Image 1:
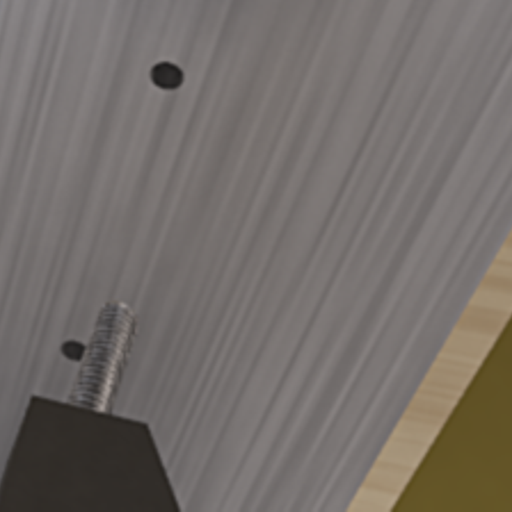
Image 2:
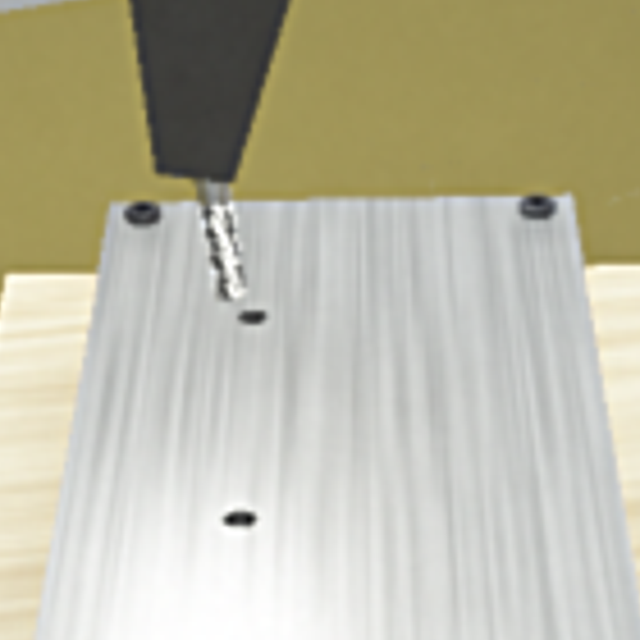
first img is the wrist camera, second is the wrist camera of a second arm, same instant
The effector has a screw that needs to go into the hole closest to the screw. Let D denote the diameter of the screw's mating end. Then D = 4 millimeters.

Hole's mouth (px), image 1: (166, 75)
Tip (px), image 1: (119, 317)
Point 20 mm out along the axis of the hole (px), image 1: (145, 191)
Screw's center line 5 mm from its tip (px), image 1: (105, 359)
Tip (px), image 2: (230, 294)
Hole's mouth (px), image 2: (239, 519)
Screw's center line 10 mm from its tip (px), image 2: (217, 216)
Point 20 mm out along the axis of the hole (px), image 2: (234, 379)
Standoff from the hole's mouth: 33.3 mm
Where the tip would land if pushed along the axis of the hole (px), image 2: (239, 533)
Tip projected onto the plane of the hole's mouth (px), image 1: (160, 95)

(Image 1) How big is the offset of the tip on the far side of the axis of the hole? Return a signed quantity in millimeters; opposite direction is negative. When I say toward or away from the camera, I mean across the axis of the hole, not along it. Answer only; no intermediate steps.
3.2

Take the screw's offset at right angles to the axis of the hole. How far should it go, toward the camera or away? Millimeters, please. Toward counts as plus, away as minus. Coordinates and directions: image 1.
+3.2 mm

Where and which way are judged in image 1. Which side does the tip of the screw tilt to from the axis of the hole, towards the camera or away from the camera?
Away

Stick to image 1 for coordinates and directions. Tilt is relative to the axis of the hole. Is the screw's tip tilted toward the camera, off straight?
No.

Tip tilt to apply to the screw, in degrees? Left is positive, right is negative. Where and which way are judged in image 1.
+6°
